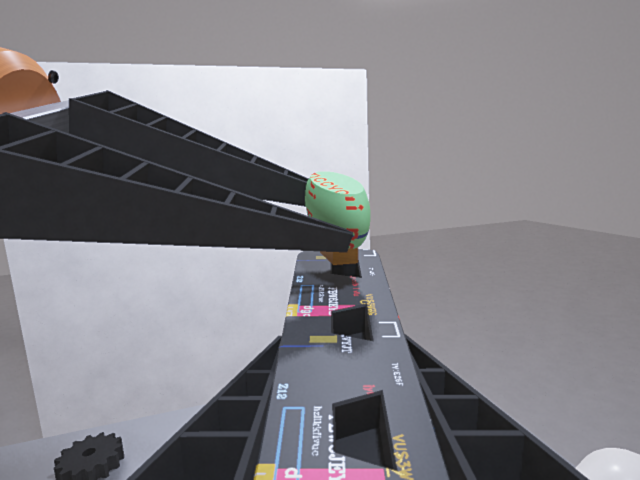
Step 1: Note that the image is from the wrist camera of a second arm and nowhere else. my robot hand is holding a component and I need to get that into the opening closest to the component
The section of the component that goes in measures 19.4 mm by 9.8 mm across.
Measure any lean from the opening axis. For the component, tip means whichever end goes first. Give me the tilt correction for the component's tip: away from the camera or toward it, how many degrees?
Toward the camera, 6°
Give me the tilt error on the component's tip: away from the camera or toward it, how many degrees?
Away from the camera, 6°
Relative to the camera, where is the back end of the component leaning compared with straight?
Toward the camera
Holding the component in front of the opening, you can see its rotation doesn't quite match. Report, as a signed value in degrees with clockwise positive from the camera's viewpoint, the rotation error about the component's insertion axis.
-27 degrees
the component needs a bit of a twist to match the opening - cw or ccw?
cw
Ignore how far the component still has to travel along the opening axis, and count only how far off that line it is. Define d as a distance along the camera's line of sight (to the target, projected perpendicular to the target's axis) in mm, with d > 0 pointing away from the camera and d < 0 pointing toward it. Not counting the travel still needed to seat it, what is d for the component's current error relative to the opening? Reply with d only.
-3.6
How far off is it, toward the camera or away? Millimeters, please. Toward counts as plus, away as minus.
+3.6 mm
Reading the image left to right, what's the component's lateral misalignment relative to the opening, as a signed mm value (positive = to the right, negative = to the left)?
-3.7 mm
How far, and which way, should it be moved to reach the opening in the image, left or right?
3.7 mm right
